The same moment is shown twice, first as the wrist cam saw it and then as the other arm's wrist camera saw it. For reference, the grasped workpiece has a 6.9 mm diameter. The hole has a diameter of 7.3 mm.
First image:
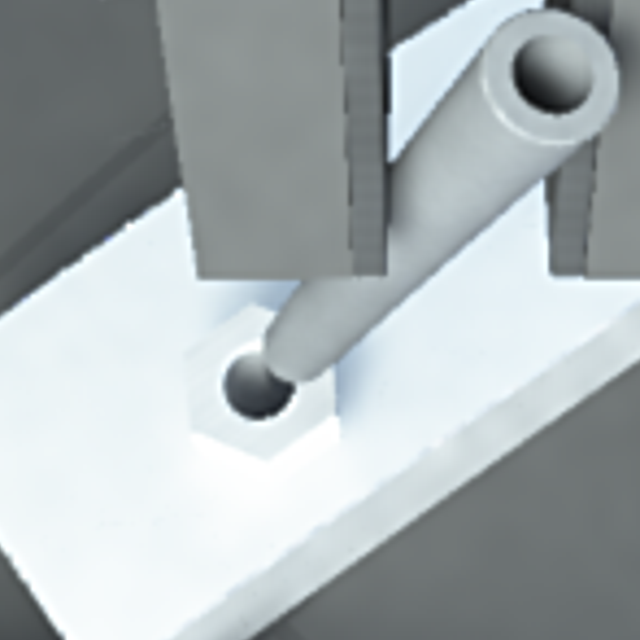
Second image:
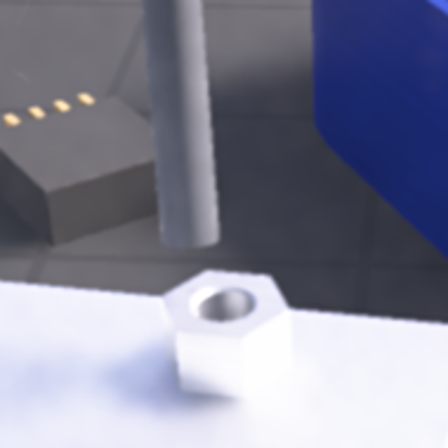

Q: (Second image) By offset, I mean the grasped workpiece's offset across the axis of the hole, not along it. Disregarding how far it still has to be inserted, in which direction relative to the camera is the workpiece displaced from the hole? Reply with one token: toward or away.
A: away
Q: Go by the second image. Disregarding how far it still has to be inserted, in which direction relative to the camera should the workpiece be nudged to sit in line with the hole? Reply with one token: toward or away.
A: toward
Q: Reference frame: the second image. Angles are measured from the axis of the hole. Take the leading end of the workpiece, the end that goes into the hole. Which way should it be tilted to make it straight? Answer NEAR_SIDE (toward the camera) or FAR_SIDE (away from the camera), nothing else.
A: FAR_SIDE
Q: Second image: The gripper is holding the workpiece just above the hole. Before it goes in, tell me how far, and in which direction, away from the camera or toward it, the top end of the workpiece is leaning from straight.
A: 15 degrees, away from the camera
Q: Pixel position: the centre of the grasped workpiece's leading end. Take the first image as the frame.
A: [299, 346]
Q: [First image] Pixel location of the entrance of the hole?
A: [259, 382]
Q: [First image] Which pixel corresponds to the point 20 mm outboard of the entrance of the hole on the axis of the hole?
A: [237, 316]
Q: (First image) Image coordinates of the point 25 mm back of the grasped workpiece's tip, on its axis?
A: [344, 297]
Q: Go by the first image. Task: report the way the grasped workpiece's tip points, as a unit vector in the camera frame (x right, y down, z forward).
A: [-0.21, -0.07, 0.98]
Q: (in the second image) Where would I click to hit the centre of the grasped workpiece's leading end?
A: [190, 240]
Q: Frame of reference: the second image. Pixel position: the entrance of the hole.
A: [224, 304]
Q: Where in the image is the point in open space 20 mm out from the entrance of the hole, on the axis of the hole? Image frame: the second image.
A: [214, 159]
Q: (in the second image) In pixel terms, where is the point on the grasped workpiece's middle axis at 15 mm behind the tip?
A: [180, 118]
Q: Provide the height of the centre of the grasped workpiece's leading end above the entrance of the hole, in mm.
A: 7.7
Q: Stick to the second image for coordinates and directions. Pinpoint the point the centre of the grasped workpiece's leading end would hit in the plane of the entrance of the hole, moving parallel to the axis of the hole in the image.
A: [194, 293]
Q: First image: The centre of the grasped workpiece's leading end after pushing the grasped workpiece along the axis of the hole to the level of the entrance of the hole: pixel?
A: [304, 370]
